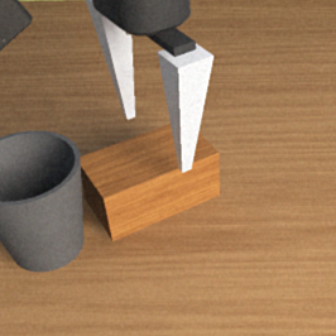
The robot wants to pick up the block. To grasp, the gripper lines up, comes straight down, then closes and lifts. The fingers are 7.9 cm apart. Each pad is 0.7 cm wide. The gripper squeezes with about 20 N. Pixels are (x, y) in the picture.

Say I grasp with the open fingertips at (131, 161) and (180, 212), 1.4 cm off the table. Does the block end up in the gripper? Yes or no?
Yes
